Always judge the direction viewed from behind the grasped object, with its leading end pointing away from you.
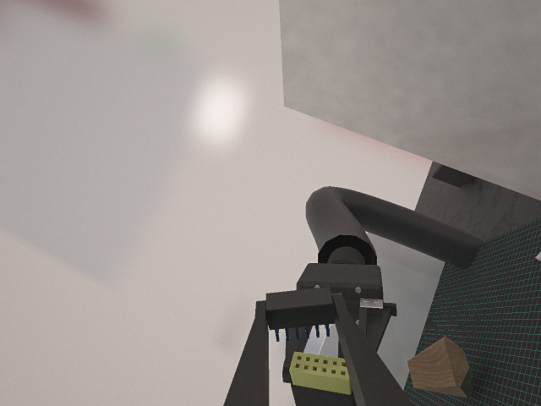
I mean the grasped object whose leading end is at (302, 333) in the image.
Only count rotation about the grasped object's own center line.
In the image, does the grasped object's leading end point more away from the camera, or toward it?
Away
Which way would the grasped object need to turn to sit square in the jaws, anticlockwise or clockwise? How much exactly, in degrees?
0°
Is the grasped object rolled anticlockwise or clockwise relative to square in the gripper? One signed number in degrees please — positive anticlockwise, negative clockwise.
0
